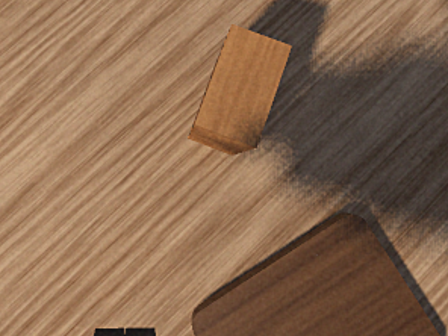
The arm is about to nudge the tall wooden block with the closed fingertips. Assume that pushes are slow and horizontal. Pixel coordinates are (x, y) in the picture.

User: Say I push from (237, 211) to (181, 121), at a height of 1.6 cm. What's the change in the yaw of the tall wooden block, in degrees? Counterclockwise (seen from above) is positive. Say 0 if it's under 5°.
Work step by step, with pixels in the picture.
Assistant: In the picture, it goes mostly up.
The center of mass is at (232, 99). Projected to the push's height, it's at (226, 106).
The push's line passes left of the center of mass.
Pushing up, left of the center of mass, turns it clockwise.
Answer: -30
